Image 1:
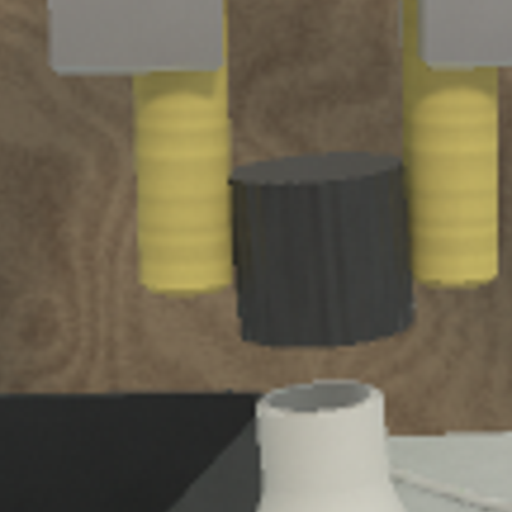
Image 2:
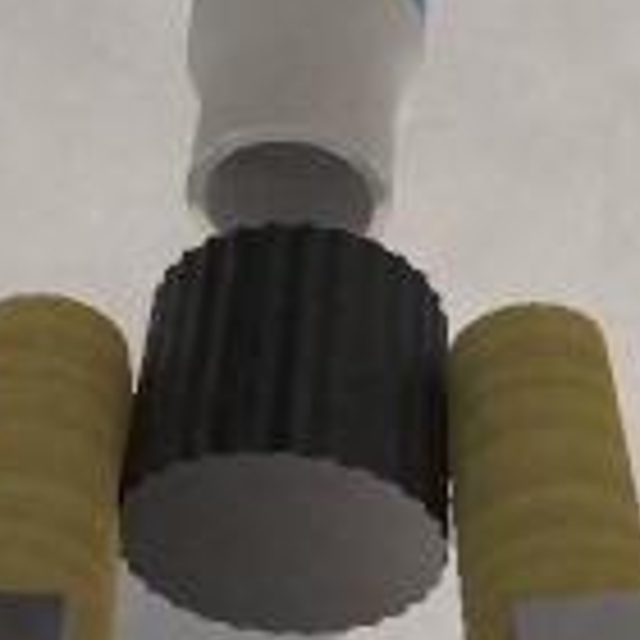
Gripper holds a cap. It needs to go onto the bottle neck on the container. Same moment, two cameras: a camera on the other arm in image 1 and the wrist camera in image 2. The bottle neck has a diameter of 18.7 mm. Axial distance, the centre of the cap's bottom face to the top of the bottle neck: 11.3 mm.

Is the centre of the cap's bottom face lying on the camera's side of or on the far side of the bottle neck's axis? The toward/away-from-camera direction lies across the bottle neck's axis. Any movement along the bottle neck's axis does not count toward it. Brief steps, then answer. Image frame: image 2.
Image 2: leading end at (299, 327), bottle neck at (288, 204)
Image 1: leading end at (328, 327), bottle neck at (319, 397)
Let g be the gap along the axis, d the offset away from image 2's camera, and s the offset to the right in image 2
s ≈ 2.1 mm
In image 2 it looks 10.5 mm out along the axis: 0.69 g + 0.72 d - 0.01 s = 10.5
In image 1 it looks 10.0 mm out along the axis: 0.97 g - 0.26 d = 10.0
Solving: g = 11.3 mm, d = 3.8 mm
Final answer: Far side
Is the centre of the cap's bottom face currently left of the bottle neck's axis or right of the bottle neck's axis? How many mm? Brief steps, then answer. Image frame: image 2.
Leading end at (299, 327), bottle neck at (288, 204)
Gap along the axis ≈ 11.3 mm
Pushed straight on, it lands at (308, 235)
Its miss has a component of 23.0 px right
Scale that way ≈ 11.11 px/mm
Offset = 23.0 / 11.11 = 2.1 mm
Final answer: 2.1 mm right
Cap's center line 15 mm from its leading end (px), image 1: (319, 226)
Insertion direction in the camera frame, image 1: [0.06, 0.97, 0.23]
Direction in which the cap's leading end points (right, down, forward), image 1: [0.06, 0.97, 0.23]
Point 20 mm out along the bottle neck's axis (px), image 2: (270, 373)
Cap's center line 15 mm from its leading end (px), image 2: (287, 464)
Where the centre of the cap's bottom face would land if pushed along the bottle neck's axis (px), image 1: (334, 402)
